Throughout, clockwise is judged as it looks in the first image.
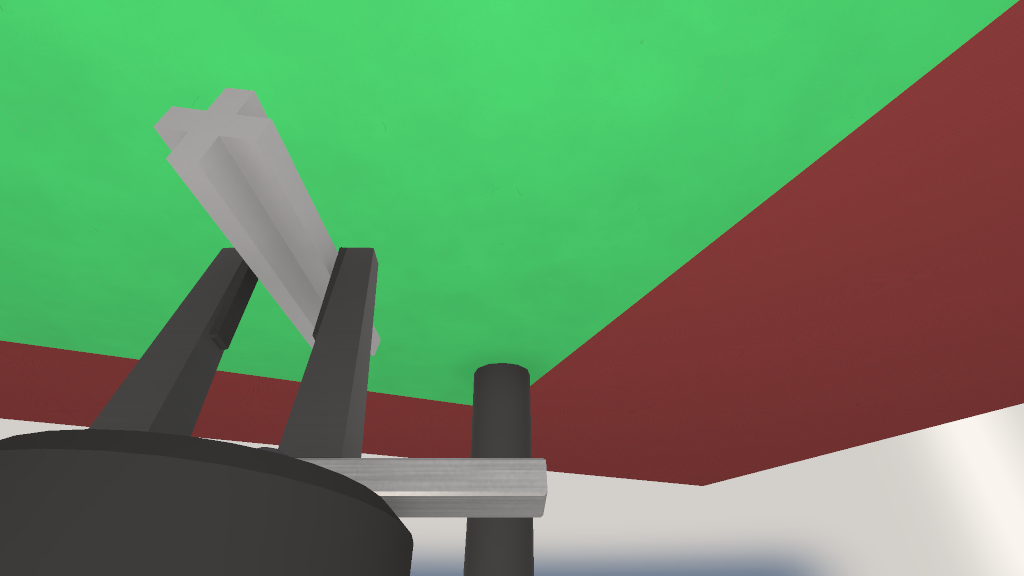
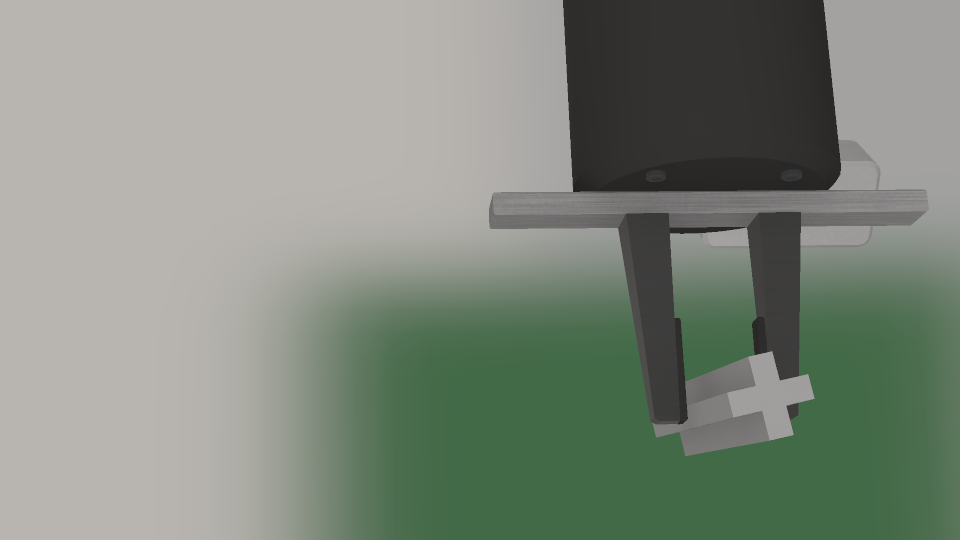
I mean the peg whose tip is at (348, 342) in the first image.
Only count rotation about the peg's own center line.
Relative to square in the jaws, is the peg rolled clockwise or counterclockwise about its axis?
Clockwise
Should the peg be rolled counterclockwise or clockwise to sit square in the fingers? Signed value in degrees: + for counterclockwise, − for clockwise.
11.6
